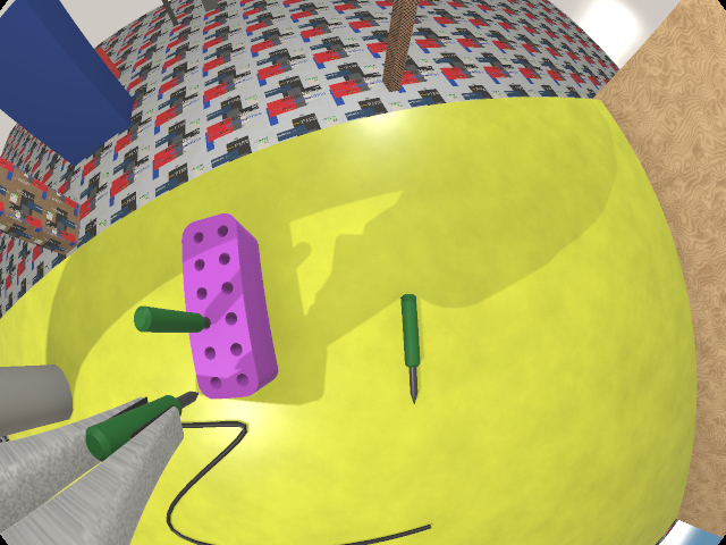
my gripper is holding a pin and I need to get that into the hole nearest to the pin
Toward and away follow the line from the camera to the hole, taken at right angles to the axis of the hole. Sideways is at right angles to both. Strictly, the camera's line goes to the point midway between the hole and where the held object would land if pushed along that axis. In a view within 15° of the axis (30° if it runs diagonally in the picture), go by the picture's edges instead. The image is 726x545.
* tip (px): (198, 393)
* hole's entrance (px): (216, 383)
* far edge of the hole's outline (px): (211, 385)
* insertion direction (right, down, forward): [-0.05, 0.19, 0.98]
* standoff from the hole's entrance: 25.6 mm
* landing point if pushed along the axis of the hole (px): (218, 384)
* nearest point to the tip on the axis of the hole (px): (195, 390)

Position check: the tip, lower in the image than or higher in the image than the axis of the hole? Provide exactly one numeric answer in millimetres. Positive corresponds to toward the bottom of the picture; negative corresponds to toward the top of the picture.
+1.6

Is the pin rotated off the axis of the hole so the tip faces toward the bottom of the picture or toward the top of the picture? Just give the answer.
up
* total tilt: 6°
